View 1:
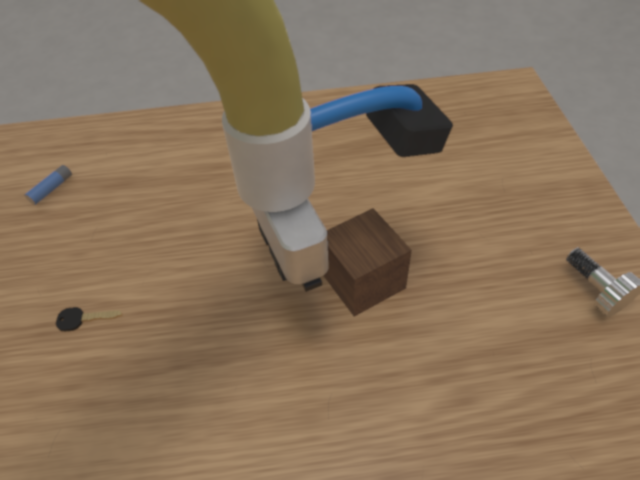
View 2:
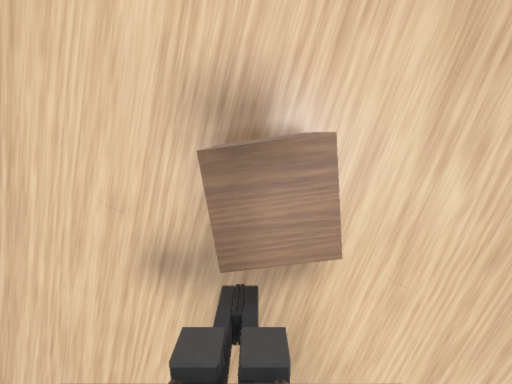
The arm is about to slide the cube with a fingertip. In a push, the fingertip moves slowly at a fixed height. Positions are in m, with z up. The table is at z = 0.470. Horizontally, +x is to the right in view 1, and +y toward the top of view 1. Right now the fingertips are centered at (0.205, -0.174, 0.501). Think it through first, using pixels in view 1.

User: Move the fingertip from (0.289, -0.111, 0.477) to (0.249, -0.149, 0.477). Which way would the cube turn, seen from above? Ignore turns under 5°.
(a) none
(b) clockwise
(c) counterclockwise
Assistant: Center of mass: (363, 262)
Path: (383, 229) to (341, 261)
Looking along the push, its line passes 0.024 m right of the center of mass.
Pushing on the right turns it counterclockwise.
Answer: c
